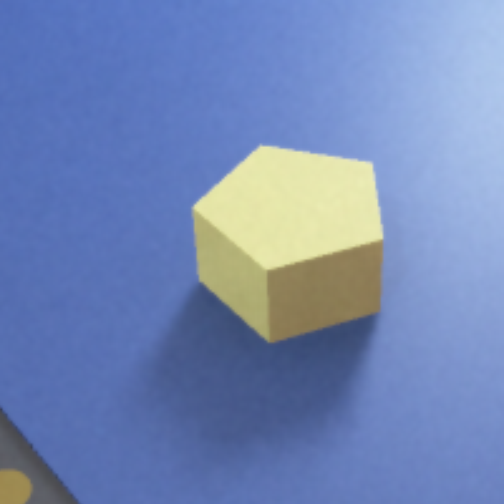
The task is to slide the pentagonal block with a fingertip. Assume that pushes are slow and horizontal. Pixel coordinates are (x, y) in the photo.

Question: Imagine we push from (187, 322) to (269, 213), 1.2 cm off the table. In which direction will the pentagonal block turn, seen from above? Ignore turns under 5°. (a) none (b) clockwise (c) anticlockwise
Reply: b
